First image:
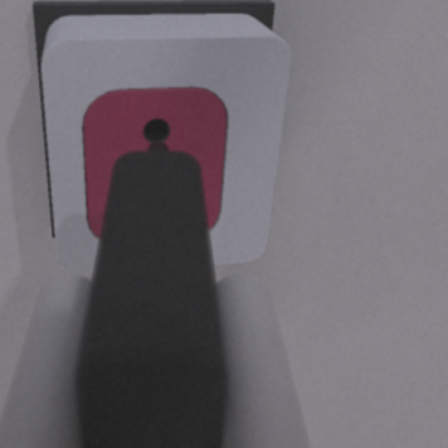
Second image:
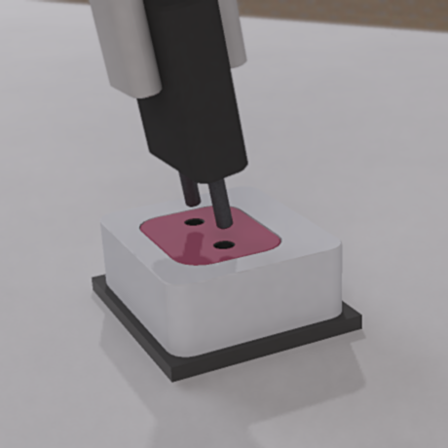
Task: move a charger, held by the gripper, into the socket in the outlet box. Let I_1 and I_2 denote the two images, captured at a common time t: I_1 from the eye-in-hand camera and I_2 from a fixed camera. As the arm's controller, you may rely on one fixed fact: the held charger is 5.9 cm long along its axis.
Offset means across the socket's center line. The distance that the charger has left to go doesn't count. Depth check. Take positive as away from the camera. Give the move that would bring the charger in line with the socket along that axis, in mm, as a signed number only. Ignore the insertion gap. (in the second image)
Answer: +1.5
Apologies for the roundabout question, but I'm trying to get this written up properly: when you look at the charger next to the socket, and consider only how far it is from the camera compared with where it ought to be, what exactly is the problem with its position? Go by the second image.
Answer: It's too close to the camera
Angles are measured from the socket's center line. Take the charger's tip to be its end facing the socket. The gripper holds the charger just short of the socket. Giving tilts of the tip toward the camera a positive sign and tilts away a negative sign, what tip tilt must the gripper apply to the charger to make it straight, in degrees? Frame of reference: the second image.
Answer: +3°
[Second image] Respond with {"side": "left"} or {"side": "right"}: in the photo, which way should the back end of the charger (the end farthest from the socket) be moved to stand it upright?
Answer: {"side": "right"}
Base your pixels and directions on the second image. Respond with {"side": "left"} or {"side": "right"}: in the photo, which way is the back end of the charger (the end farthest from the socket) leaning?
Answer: {"side": "left"}
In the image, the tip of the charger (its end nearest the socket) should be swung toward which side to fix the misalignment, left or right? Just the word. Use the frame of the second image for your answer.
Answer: left
